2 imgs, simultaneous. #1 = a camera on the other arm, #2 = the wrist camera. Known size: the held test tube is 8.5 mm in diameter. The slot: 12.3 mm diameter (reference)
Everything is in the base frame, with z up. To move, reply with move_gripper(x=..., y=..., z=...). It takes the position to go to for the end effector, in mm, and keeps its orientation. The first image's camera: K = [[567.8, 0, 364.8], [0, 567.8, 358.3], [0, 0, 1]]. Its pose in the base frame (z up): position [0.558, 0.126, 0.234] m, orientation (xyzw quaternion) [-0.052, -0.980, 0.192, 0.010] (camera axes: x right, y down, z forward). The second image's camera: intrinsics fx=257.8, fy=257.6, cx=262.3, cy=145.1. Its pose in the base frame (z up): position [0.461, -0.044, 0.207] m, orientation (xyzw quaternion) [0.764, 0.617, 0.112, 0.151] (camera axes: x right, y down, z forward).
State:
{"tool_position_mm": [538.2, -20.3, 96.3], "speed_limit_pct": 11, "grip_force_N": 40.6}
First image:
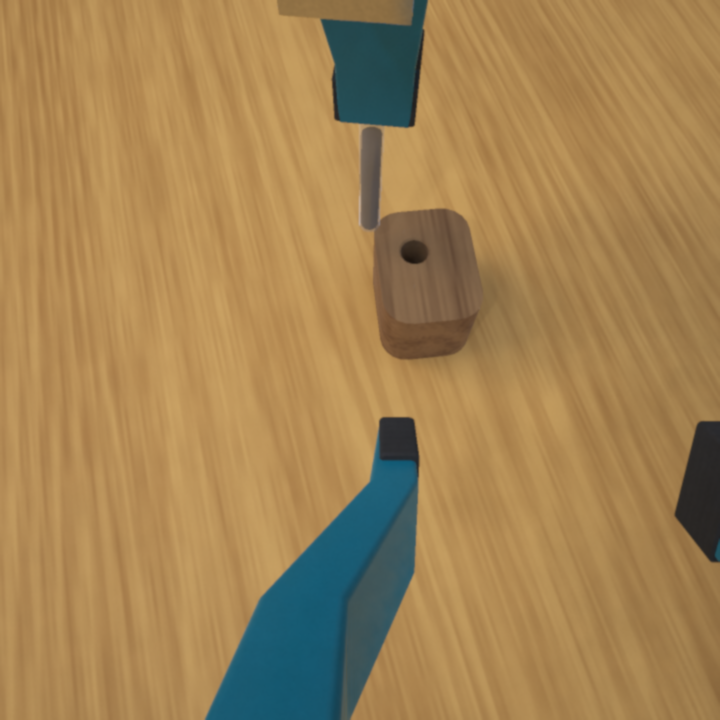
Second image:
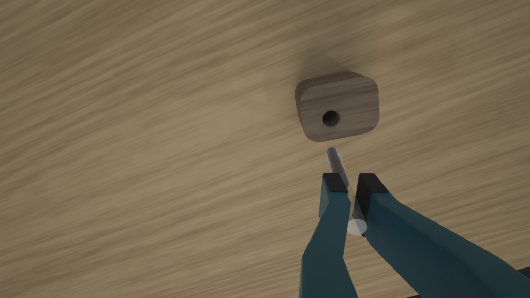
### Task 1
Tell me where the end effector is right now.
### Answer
[538.2, -20.3, 96.3]
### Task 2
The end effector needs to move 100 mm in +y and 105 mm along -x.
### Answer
move_gripper(x=433.2, y=79.7, z=96.3)
